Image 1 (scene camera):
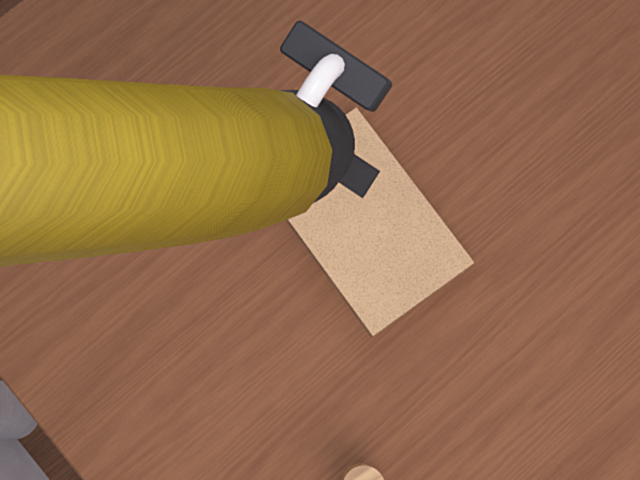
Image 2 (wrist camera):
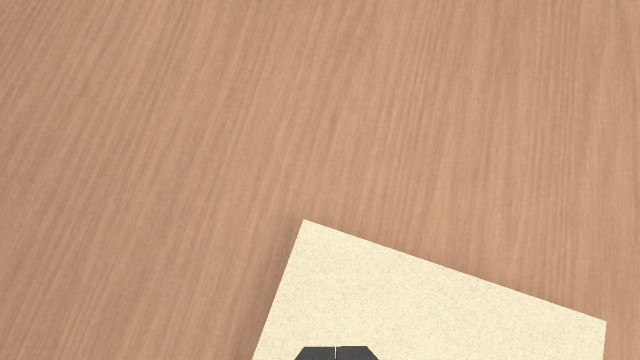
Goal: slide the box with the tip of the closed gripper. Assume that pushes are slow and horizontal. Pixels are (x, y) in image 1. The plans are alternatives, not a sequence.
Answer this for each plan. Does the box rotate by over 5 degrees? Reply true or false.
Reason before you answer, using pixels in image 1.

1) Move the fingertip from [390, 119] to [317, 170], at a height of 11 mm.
Center of mass: [363, 221]
Looking along the push, its line passes 57 mm right of the center of mass.
Pushing on the right turns it counterclockwise.
Answer: true

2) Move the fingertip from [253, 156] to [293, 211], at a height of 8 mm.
Center of mass: [363, 221]
Looking along the push, its line passes 41 mm right of the center of mass.
Pushing on the right turns it counterclockwise.
Answer: true

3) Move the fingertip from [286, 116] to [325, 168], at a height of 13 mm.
Center of mass: [363, 221]
Looking along the push, its line passes 1 mm left of the center of mass.
That leaves almost no lever to turn it.
Answer: false

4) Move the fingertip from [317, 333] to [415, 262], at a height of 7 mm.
Center of mass: [363, 221]
Looking along the push, its line passes 52 mm right of the center of mass.
Pushing on the right turns it counterclockwise.
Answer: true

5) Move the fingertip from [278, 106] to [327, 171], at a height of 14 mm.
Center of mass: [363, 221]
The line of the push goes through the center of mass.
That leaves almost no lever to turn it.
Answer: false
